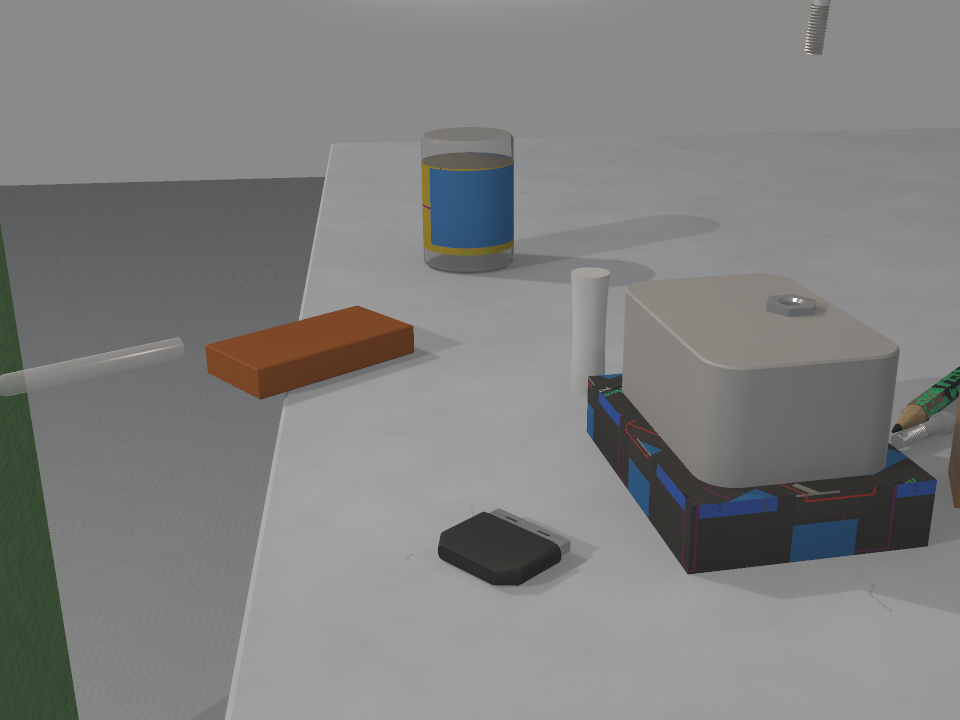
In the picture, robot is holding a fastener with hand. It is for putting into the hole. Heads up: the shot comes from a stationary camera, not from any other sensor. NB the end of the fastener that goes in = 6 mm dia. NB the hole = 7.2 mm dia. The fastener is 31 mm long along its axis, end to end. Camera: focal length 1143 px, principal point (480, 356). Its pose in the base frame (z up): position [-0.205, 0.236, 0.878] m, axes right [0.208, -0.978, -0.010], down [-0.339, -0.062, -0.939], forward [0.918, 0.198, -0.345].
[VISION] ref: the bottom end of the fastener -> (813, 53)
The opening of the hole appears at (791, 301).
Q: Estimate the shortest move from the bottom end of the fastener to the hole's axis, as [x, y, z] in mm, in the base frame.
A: [-0.1, 0.0, 0.0]
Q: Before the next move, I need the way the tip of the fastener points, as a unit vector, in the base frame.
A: [0.13, 0.05, -0.99]
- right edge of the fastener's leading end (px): (822, 54)
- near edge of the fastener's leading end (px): (812, 55)
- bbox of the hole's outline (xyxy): [780, 298, 802, 304]
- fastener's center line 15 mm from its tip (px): (820, 5)
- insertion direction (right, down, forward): [0.01, 0.94, 0.34]
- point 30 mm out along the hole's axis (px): (798, 216)
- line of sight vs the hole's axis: 73°
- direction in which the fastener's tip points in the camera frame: [-0.01, 0.88, 0.47]
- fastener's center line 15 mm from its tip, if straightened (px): (817, 4)
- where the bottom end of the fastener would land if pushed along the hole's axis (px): (791, 301)
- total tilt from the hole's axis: 8°
